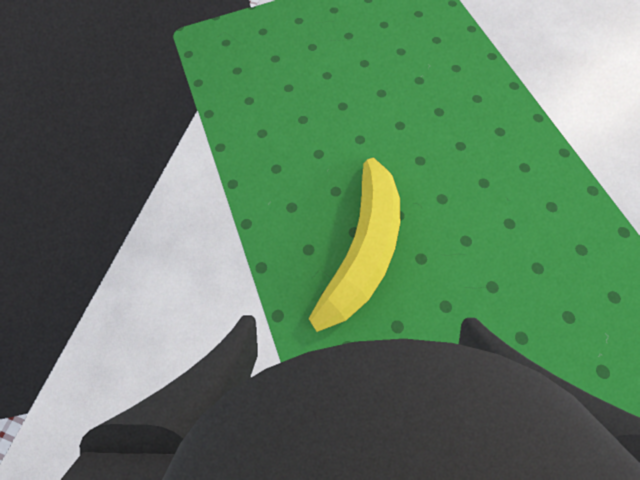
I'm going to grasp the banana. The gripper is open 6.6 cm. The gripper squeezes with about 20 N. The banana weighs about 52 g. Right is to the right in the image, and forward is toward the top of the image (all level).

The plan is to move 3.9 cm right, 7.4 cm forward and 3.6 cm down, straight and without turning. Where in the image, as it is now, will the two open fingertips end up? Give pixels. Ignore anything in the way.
(357, 187) and (489, 187)

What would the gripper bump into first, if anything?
Nothing

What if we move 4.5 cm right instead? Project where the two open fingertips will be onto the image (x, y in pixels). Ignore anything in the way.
(393, 336) and (598, 339)

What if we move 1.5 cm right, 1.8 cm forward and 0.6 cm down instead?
(305, 286) and (489, 288)

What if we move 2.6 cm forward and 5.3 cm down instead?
(281, 286) and (411, 288)

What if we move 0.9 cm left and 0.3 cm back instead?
(229, 345) and (432, 347)

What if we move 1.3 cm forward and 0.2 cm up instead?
(258, 294) and (456, 296)

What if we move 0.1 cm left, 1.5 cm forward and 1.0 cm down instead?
(261, 296) and (439, 298)

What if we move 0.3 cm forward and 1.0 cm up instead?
(251, 324) and (470, 326)

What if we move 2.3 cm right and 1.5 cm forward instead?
(325, 292) and (520, 294)
